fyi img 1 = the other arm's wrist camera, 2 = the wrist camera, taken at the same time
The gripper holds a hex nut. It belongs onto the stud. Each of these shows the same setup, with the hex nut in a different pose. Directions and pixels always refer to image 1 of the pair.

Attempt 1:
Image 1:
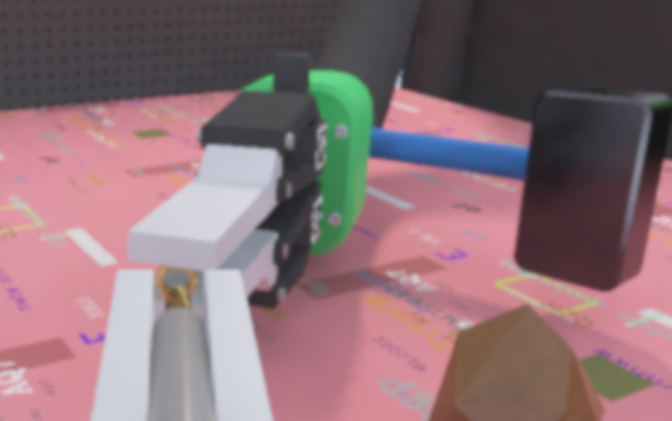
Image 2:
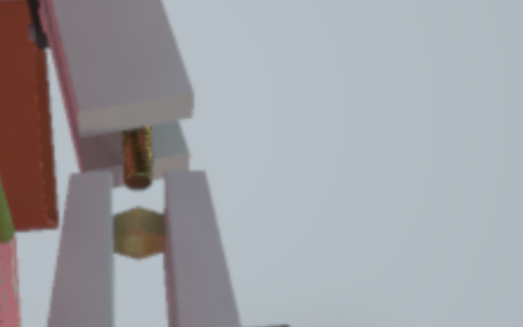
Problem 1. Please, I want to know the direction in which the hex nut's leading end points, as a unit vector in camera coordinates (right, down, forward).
[0.01, 0.33, -0.94]
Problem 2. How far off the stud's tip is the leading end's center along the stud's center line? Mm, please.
8.6 mm

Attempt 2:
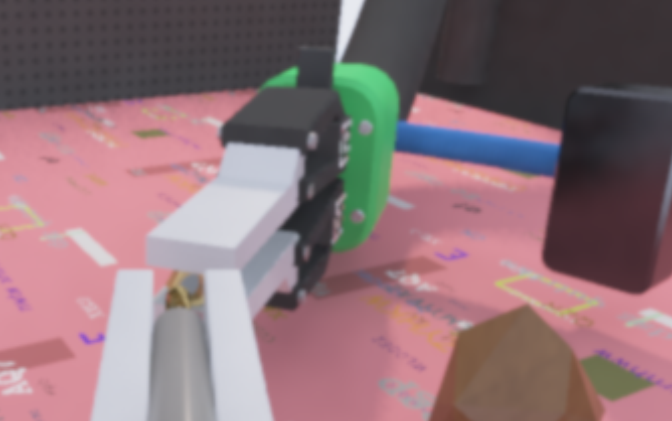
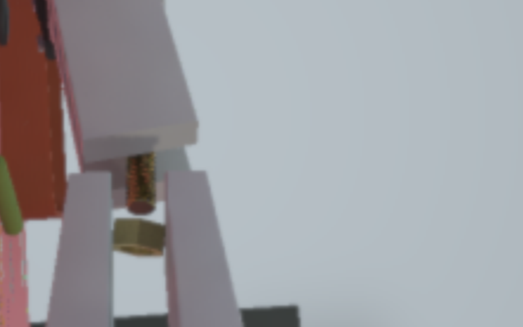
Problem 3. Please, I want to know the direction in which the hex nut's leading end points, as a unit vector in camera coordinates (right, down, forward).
[0.30, 0.18, -0.94]
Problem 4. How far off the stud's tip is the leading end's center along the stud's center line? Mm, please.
5.8 mm

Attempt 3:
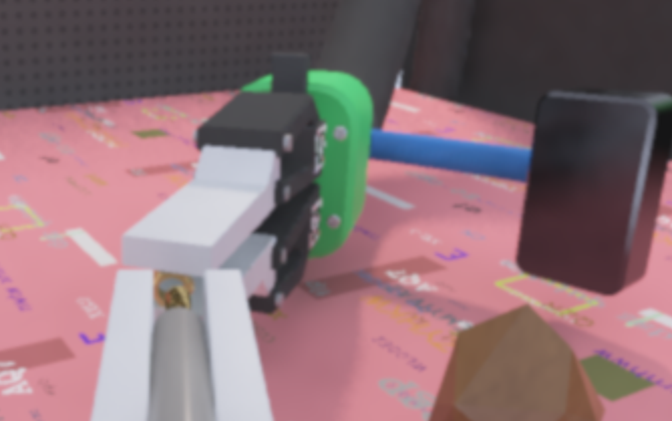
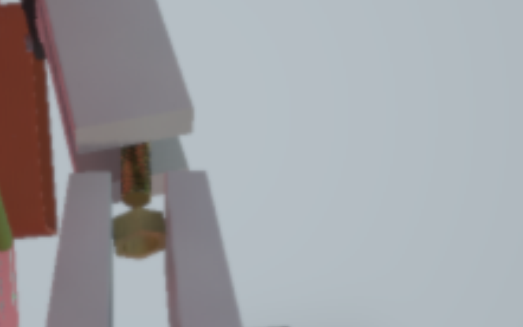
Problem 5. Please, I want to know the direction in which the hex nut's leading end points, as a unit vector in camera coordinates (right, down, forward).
[0.03, 0.46, -0.89]
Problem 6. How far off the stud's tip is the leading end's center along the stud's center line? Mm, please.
3.8 mm

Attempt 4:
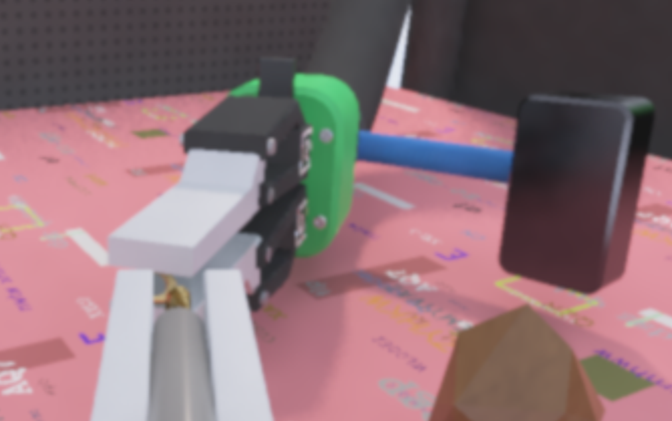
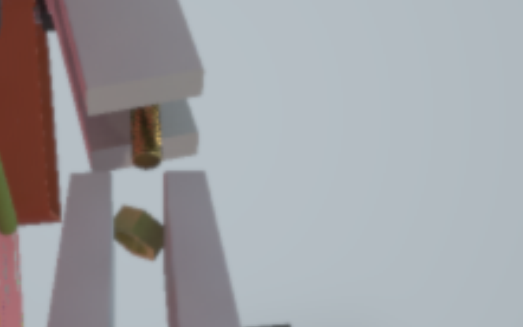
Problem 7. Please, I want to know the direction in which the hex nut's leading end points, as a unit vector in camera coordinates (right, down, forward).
[0.14, -0.24, -0.96]
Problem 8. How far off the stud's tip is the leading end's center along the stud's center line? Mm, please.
10.0 mm

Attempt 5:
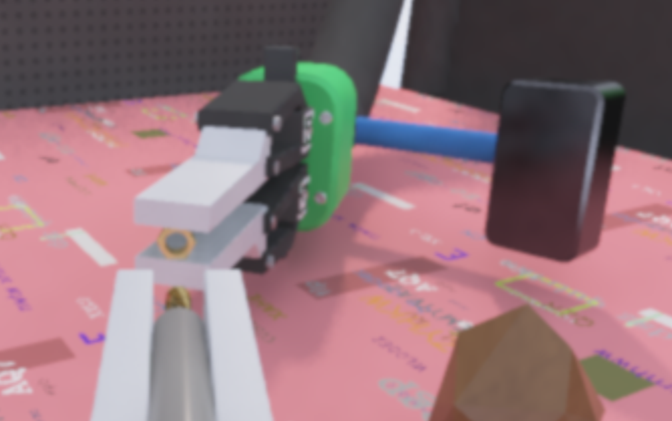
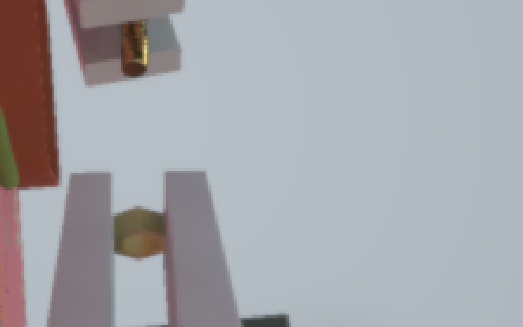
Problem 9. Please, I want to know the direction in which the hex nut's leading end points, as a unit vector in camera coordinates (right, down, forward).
[0.00, 0.33, -0.94]
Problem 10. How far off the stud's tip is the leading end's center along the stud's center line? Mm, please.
38.6 mm
